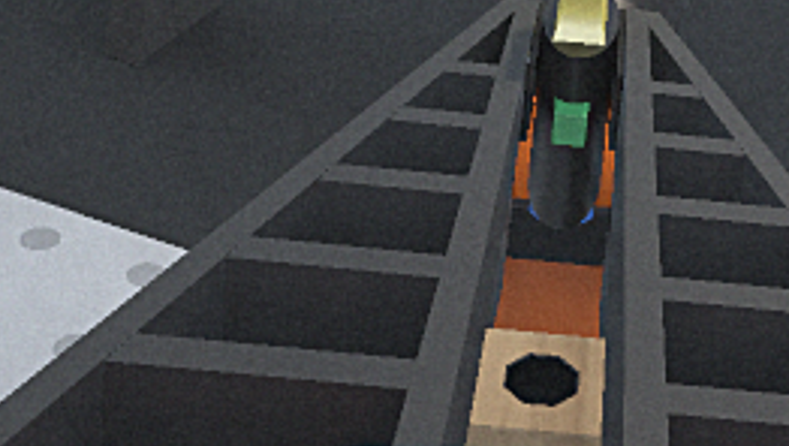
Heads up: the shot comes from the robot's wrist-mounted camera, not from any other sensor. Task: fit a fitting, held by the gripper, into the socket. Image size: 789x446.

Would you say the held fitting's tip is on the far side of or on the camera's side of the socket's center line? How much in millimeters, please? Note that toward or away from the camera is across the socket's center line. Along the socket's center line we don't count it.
Far side, 0.7 mm
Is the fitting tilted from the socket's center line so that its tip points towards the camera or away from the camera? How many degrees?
0 degrees
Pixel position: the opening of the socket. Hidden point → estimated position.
x=541, y=379
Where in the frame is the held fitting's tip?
x=561, y=209
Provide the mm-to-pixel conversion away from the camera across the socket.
4.6
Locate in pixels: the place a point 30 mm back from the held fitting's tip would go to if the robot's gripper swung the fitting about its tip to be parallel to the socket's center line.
x=583, y=17
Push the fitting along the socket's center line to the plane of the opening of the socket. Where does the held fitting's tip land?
x=542, y=375
